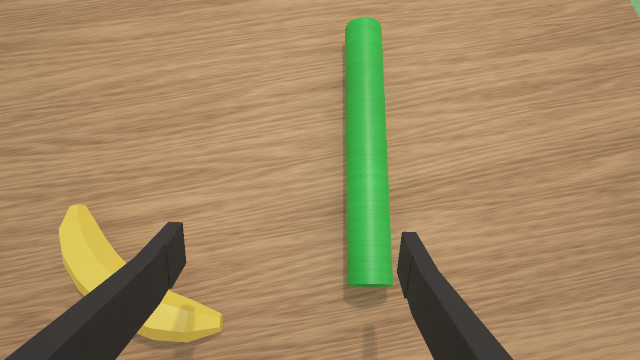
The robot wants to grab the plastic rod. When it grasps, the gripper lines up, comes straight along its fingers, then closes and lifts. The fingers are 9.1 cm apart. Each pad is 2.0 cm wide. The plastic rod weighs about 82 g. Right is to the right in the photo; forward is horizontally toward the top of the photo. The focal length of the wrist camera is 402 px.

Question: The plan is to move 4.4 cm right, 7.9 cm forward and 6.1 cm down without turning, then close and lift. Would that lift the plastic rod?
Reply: Yes.

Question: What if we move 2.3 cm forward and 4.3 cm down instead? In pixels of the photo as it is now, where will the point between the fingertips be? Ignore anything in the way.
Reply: (296, 218)

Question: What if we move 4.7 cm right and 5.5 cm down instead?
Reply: (382, 264)
